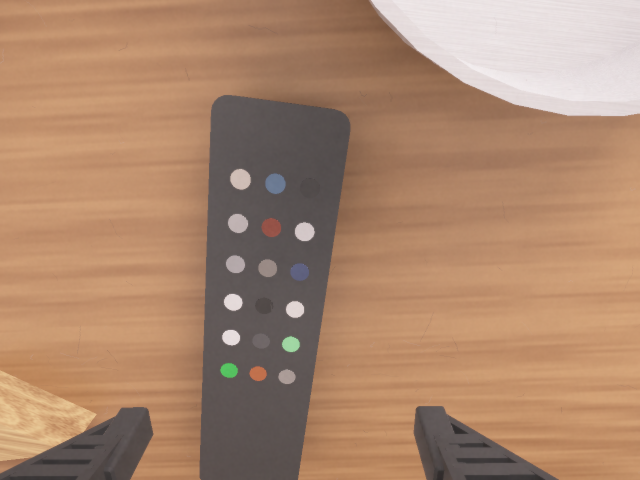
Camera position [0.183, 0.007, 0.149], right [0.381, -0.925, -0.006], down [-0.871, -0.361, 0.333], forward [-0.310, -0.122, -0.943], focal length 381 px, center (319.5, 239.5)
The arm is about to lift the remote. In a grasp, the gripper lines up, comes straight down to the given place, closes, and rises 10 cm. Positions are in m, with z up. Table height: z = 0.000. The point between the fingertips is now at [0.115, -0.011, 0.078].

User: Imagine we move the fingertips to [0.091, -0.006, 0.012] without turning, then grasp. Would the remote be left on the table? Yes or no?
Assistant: No
